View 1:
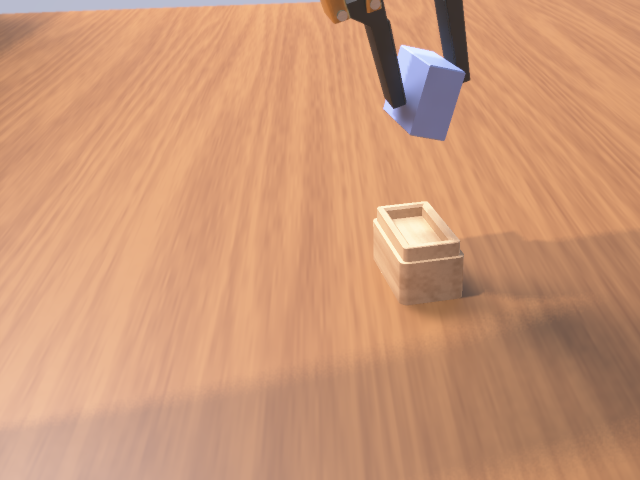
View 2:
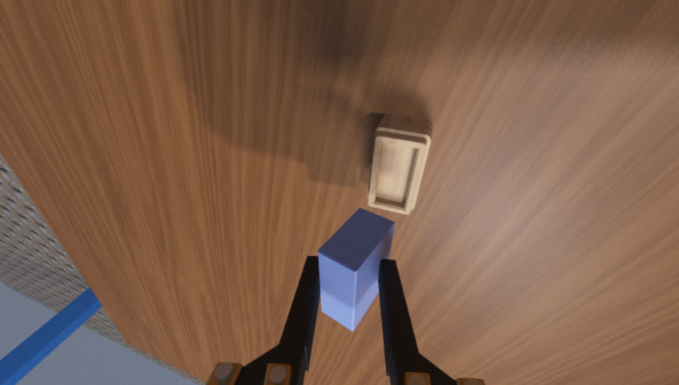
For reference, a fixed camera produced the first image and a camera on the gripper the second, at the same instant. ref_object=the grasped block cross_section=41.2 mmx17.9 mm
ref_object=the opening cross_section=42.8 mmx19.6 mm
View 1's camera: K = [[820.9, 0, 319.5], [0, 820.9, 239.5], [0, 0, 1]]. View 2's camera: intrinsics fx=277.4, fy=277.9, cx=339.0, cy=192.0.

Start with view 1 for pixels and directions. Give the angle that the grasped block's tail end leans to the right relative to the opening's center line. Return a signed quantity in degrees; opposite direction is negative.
15
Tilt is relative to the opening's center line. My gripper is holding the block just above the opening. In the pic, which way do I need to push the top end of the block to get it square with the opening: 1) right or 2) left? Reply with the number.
2
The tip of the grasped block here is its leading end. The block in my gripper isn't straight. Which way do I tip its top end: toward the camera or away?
Toward the camera.
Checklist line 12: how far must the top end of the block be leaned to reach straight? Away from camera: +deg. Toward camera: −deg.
-5°
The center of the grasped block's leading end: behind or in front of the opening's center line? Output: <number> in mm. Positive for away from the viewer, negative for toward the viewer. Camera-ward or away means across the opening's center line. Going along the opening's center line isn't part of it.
10.5
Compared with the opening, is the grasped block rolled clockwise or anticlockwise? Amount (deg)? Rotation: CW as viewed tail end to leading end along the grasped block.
2° anticlockwise
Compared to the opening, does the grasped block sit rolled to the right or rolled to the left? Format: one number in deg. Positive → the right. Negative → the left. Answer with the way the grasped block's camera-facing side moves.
2
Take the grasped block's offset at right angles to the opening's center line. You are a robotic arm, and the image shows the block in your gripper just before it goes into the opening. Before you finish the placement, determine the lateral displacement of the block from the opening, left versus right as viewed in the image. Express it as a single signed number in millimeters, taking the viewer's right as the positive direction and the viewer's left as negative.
-2.9 mm
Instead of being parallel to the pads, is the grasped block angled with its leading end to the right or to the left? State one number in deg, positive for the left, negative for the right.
31
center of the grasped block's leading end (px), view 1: (412,125)
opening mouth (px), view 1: (416,223)
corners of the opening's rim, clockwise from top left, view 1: (386,208), (422,204), (449,238), (410,243)
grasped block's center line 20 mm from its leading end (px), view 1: (424,85)
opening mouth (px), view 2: (393,178)
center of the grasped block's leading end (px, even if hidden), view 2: (374,245)
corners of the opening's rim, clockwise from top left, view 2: (382,143), (417,149), (403,209), (374,202)
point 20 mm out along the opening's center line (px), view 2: (387,197)
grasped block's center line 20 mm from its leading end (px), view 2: (353,272)
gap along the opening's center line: 47.5 mm
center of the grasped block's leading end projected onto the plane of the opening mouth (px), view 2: (390,192)
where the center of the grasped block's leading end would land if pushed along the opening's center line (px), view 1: (411,214)
